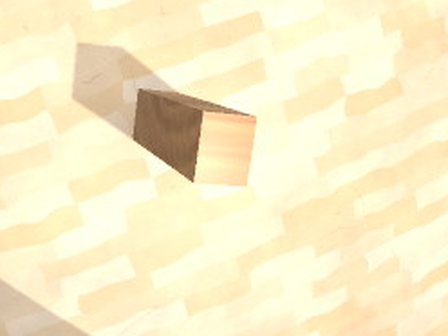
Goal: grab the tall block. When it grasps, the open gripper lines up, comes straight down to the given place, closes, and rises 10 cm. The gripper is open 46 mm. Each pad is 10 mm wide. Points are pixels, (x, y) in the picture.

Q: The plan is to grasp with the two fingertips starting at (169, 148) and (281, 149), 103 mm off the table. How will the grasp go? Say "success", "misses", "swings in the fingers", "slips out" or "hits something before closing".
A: misses
